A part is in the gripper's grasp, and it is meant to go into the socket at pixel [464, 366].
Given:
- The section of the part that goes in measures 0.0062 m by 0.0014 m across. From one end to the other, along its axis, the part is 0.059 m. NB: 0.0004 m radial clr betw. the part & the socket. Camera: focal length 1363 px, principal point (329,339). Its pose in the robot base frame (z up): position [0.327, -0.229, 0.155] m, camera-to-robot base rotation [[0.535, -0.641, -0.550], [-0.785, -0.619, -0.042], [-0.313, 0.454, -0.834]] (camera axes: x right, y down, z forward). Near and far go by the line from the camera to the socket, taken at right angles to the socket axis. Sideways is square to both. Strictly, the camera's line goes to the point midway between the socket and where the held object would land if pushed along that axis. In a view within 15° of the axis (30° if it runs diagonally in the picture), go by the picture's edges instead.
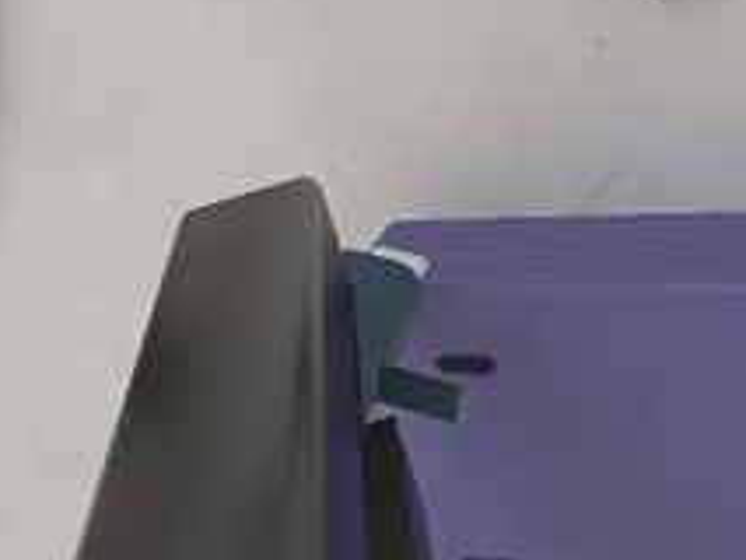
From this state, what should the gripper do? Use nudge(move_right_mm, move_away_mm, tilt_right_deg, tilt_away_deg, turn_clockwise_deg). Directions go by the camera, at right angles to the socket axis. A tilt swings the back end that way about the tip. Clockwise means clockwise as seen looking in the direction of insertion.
nudge(12.2, 9.0, 3, -2, -15)
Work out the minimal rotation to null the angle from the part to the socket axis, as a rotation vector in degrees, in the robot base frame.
[2, 3, 0]
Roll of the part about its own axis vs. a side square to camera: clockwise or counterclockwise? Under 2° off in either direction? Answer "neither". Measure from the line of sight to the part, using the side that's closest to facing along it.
counterclockwise
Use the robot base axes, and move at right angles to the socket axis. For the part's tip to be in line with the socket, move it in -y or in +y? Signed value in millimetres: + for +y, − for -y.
-14
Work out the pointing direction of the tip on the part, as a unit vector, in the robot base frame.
[0.05, -0.04, -1.00]
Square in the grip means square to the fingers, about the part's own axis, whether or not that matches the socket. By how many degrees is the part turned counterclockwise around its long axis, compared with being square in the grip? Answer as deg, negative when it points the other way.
-24
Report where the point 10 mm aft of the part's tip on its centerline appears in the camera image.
(371,296)
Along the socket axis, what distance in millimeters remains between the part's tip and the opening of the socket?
1 mm
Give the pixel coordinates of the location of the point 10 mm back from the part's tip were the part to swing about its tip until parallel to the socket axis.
(377,295)
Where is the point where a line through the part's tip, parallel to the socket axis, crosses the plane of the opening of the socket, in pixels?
(405,253)
